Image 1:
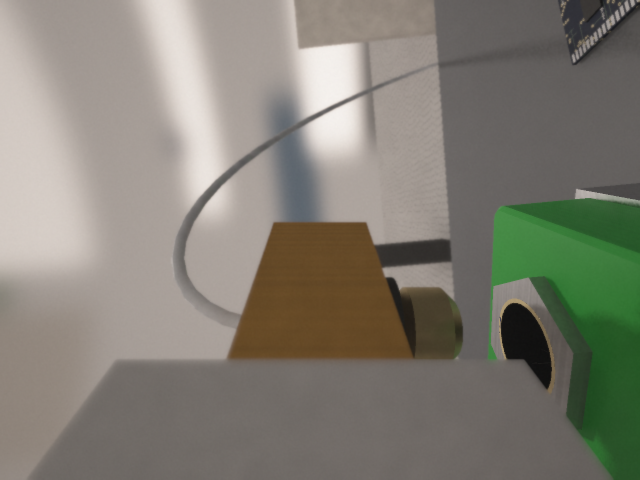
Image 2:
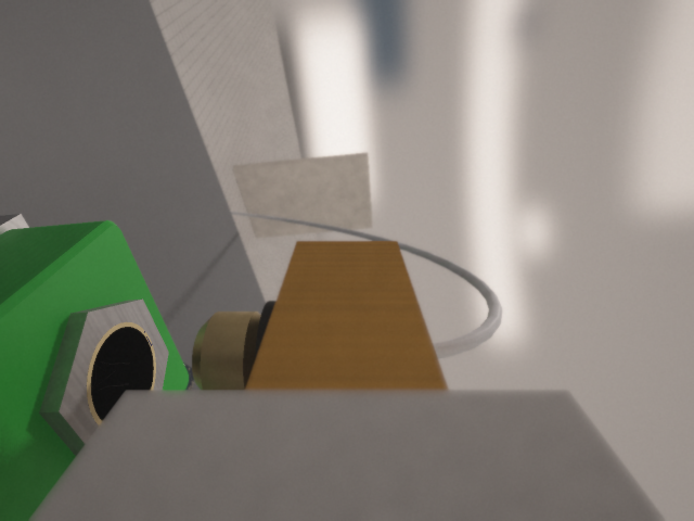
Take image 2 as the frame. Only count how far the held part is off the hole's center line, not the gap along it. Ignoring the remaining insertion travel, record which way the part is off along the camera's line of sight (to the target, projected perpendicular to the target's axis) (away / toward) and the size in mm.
Away, 6.4 mm

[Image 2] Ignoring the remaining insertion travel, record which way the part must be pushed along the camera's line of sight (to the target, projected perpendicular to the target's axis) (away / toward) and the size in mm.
Toward, 6.4 mm

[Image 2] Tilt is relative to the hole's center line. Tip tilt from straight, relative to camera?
4° toward the camera.

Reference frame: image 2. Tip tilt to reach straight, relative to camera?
4° away from the camera.

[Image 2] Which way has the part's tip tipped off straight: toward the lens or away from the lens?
Toward the lens, by 4°.

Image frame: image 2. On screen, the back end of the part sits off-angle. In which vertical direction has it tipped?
Down

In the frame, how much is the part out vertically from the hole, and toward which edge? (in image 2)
3.0 mm, toward the top edge

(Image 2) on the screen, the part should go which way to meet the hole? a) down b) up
a

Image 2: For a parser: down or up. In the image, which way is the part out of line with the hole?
up
